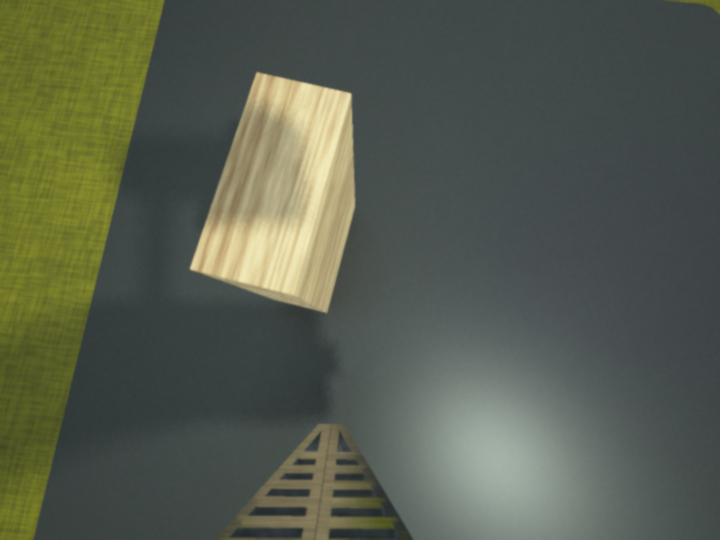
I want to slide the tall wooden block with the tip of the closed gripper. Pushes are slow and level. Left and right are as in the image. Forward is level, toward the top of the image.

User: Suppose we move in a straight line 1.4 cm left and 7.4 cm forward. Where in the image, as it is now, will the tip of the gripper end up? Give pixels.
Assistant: [299, 238]

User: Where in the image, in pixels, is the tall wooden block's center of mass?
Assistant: [301, 226]

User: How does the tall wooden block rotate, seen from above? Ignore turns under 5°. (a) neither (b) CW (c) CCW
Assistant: a
